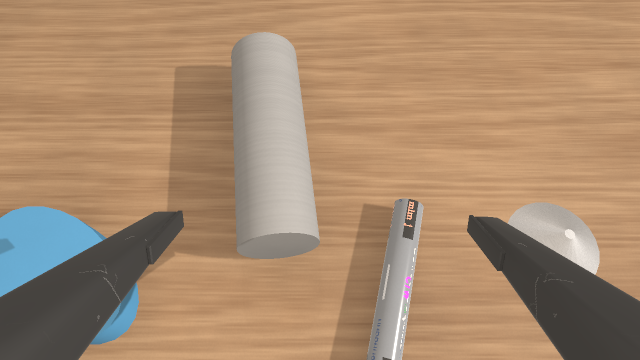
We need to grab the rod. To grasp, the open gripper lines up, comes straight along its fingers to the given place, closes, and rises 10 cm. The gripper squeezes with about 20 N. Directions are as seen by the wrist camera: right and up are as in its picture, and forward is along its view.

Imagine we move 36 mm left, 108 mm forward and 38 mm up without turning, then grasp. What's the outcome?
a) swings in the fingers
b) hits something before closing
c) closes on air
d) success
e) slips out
d

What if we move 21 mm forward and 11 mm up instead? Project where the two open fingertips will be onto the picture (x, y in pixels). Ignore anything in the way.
(203, 182) and (445, 186)

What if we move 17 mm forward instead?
(199, 213) and (449, 217)

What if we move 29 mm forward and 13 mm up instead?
(209, 178) and (439, 181)

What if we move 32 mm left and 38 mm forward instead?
(137, 209) and (353, 212)

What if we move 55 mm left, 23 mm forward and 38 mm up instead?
(57, 110) and (294, 114)

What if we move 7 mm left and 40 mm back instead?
(86, 236) and (507, 243)

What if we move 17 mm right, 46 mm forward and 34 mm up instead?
(260, 128) and (467, 131)
